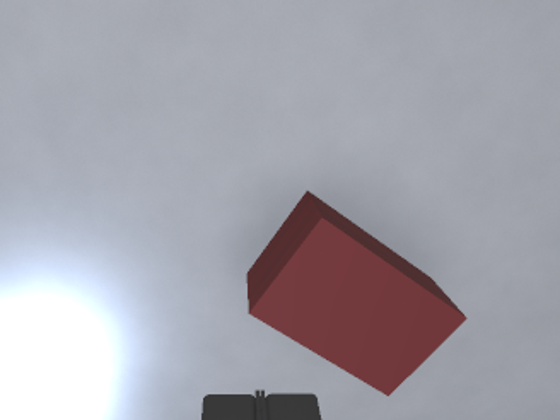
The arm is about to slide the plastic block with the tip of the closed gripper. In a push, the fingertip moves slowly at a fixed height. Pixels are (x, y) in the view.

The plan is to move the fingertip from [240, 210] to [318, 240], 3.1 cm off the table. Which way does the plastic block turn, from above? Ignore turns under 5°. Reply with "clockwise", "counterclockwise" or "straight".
clockwise
